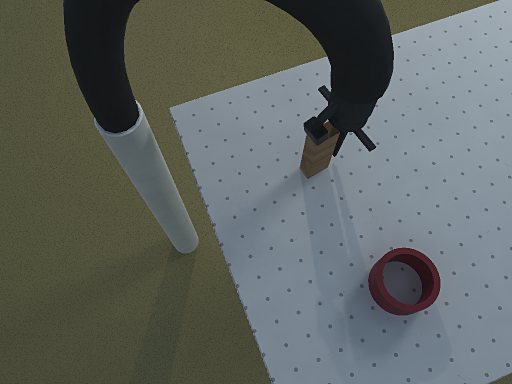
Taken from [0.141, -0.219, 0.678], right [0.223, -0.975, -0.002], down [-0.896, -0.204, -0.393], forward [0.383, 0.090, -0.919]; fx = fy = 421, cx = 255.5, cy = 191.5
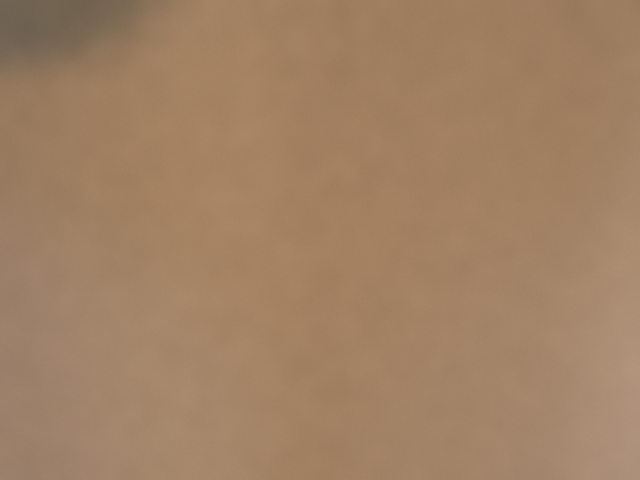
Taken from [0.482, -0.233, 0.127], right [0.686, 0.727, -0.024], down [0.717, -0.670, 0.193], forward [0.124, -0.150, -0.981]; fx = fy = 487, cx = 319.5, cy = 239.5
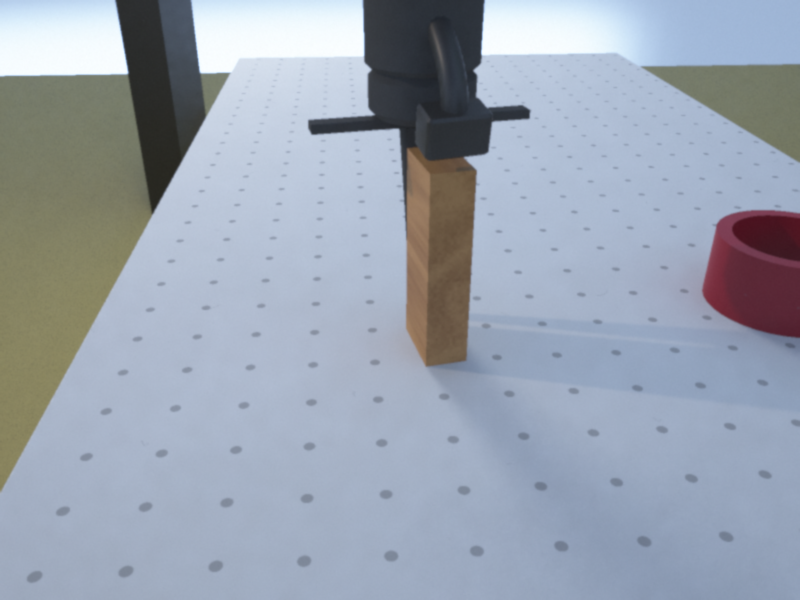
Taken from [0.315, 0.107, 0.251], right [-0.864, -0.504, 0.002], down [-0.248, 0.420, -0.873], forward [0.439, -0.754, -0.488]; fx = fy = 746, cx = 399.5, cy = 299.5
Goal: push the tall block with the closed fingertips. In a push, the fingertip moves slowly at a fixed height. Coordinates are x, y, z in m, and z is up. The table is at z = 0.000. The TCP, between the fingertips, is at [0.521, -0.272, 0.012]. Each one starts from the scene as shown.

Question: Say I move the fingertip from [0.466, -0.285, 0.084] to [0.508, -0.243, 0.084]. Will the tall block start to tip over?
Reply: Yes.

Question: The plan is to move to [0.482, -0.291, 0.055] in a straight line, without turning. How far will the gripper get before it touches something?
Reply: All the way

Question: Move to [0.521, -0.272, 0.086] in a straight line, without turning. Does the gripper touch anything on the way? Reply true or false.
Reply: false

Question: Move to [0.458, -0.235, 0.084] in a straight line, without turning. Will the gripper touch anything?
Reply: Yes
